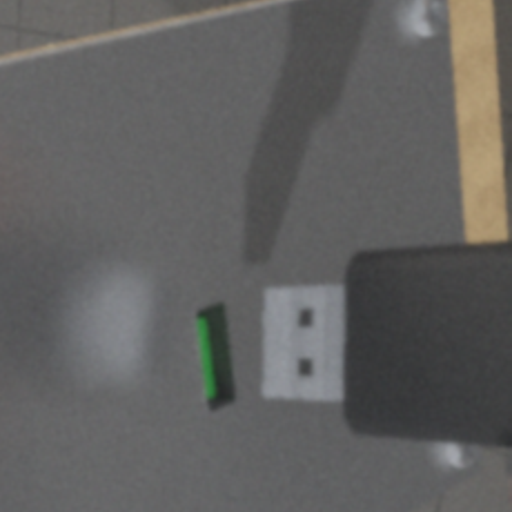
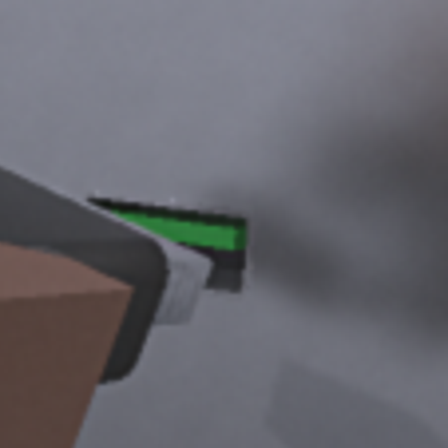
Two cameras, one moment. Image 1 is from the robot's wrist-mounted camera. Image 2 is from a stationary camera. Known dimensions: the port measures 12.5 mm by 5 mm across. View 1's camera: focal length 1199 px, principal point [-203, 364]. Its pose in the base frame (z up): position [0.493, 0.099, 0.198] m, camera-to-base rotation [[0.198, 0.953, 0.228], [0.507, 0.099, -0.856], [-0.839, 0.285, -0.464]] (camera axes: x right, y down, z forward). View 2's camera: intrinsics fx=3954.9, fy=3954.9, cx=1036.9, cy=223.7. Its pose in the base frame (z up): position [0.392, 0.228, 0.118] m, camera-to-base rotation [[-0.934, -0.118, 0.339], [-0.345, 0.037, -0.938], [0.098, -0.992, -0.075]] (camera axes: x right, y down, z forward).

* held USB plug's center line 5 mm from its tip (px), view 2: [84, 258]
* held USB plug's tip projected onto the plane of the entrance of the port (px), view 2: [196, 250]
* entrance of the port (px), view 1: [216, 357]
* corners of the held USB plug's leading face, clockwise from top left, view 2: [56, 187], [215, 260], [190, 326], [32, 252]
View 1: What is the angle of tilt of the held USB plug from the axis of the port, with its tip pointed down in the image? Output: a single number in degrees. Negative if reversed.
4
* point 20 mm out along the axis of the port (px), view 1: [372, 375]
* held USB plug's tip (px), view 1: [276, 342]
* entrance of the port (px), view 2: [163, 244]
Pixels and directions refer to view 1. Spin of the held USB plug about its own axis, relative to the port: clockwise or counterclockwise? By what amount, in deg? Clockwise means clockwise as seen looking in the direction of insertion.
16 degrees clockwise
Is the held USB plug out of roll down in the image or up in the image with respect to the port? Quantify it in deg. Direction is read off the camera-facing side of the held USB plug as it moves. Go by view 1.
16 degrees up
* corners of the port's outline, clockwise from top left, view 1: [195, 311], [224, 300], [236, 401], [208, 413]
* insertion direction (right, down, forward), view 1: [-0.51, -0.10, 0.86]
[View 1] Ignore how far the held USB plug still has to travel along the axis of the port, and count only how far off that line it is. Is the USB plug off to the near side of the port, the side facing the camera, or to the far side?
near
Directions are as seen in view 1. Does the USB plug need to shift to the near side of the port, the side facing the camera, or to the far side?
far
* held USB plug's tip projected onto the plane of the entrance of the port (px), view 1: [214, 336]
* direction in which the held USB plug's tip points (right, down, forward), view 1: [-0.46, -0.02, 0.89]
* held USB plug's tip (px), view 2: [123, 256]
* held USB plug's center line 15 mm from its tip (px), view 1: [399, 343]
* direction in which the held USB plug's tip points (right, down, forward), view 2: [0.26, -0.02, 0.97]
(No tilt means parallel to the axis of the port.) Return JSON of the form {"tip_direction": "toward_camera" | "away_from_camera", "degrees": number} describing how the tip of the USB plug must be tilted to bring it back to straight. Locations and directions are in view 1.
{"tip_direction": "toward_camera", "degrees": 3}
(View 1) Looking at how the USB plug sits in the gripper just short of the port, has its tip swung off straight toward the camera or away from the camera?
Its tip has swung 3° away from the camera.
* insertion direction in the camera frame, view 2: [0.34, -0.04, 0.94]
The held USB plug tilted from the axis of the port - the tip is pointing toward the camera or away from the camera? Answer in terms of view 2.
away
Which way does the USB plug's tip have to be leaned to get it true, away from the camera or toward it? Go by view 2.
Toward
